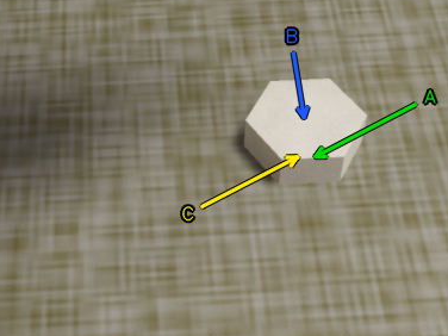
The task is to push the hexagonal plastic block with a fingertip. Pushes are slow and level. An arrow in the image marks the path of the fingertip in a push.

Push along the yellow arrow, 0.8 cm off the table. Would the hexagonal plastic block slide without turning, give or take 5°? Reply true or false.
false
